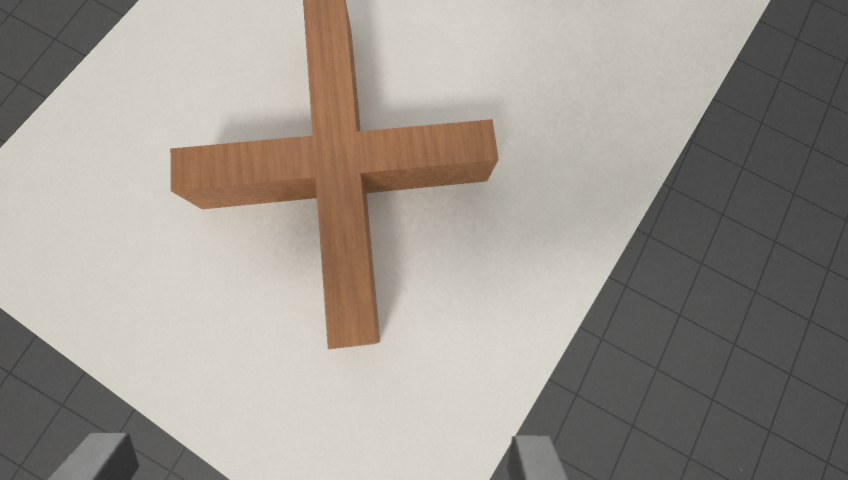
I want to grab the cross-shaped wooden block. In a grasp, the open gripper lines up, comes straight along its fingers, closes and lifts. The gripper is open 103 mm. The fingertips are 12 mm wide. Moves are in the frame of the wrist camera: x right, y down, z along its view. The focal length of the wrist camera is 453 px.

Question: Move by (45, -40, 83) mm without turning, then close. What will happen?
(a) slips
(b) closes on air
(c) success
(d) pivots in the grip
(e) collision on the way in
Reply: e

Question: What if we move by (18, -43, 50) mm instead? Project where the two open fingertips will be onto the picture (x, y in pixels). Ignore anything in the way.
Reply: (266, 277) and (532, 282)

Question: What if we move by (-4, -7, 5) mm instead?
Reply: (131, 418) and (491, 421)

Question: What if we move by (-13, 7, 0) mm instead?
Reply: (85, 476) and (461, 478)
